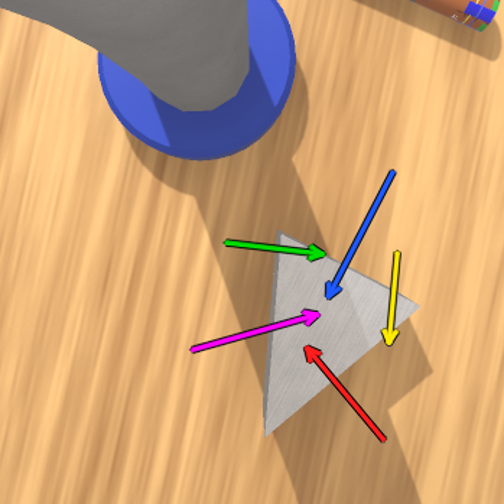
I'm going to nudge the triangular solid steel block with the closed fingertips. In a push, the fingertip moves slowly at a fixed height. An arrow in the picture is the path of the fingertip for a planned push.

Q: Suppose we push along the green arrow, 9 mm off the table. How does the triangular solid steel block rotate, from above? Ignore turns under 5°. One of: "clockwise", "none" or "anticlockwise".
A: clockwise
